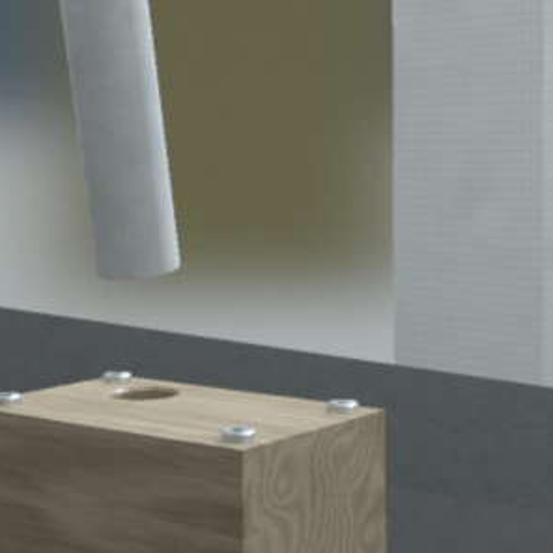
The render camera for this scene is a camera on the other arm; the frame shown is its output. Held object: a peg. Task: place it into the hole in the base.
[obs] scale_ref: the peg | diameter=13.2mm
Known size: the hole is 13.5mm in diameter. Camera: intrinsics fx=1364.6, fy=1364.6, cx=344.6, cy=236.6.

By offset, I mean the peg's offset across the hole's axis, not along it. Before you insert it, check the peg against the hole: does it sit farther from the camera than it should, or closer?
Closer
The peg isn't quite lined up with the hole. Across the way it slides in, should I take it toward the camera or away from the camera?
away
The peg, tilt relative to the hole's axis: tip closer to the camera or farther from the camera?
farther
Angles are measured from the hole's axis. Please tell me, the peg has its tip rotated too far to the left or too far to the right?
Too far to the right.
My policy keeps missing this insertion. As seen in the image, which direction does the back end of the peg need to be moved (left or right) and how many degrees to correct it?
Right, 6 degrees
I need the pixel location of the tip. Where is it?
(138, 269)
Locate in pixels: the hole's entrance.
(142, 393)
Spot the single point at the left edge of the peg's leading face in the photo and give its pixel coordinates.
(97, 274)
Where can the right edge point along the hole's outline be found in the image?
(177, 392)
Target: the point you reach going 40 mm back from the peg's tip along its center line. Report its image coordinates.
(106, 19)
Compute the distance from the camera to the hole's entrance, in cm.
27.0 cm
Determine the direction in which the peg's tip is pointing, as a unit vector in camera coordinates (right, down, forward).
[0.09, 0.97, 0.22]
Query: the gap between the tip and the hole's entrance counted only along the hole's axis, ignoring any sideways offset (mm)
28.0 mm
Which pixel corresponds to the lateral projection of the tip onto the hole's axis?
(140, 249)
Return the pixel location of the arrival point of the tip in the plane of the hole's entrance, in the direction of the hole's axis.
(141, 441)
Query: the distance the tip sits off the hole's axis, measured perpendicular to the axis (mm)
44.1 mm
